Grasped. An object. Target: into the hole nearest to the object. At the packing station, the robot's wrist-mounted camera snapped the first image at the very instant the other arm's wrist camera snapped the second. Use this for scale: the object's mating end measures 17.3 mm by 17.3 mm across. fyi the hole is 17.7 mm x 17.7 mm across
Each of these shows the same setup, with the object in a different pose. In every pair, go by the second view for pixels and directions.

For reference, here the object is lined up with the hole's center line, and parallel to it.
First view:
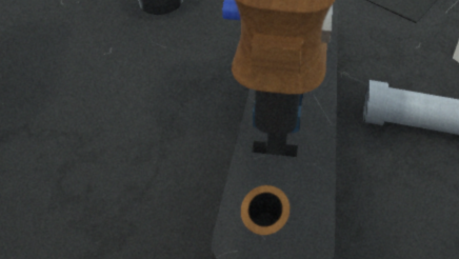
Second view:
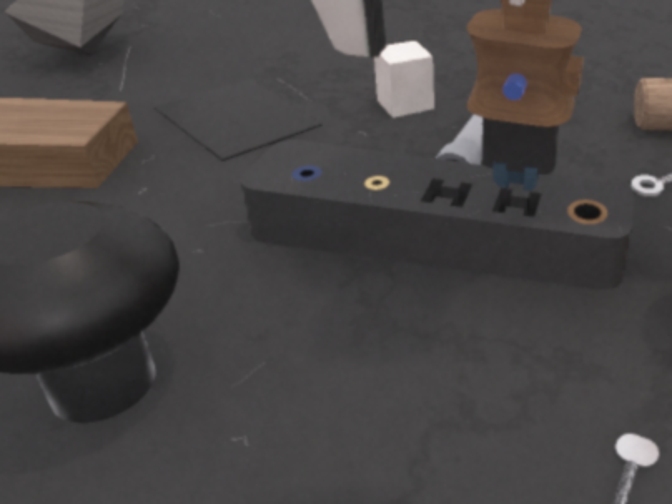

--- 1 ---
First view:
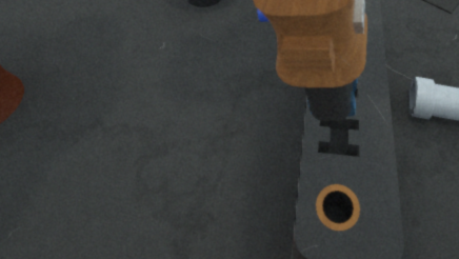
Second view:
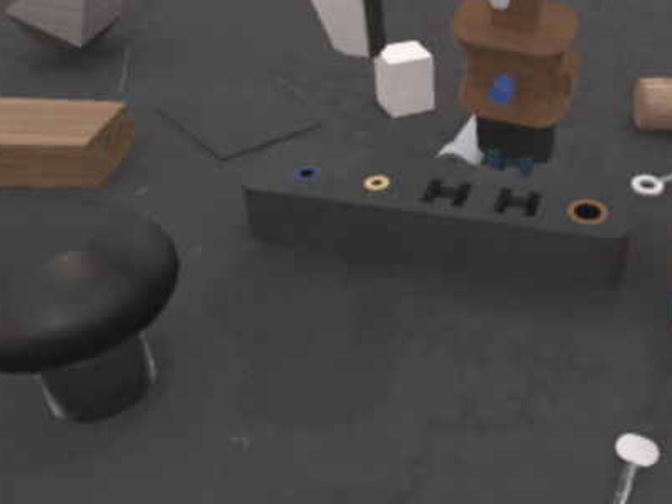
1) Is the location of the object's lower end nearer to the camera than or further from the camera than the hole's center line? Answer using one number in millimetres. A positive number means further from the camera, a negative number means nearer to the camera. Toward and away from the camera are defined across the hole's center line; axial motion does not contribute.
-3.9
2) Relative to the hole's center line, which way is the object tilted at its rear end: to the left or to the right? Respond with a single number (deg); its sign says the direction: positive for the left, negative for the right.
2
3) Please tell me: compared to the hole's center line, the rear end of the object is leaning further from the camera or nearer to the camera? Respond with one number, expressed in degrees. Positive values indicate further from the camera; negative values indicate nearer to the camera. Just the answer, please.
-14
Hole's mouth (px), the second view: (517, 202)

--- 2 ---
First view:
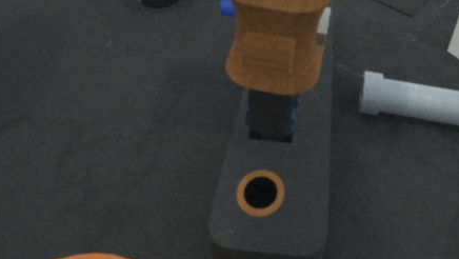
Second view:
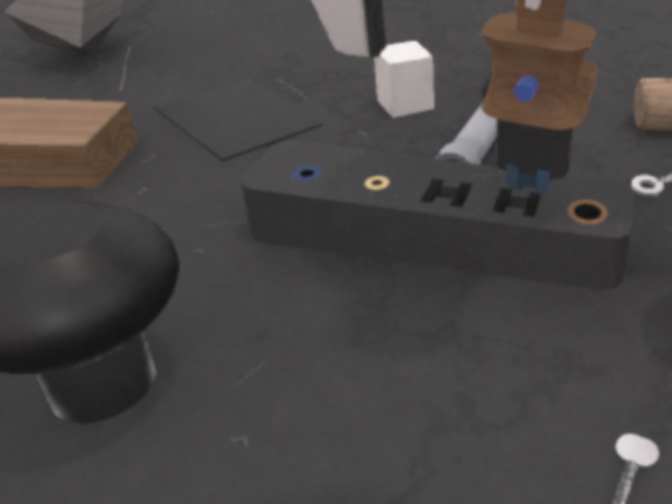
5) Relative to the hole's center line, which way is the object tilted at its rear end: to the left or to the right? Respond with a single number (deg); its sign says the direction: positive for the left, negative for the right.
0
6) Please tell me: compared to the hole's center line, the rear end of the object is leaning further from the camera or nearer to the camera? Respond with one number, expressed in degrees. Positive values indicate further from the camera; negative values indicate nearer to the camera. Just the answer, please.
1
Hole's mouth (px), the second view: (517, 202)
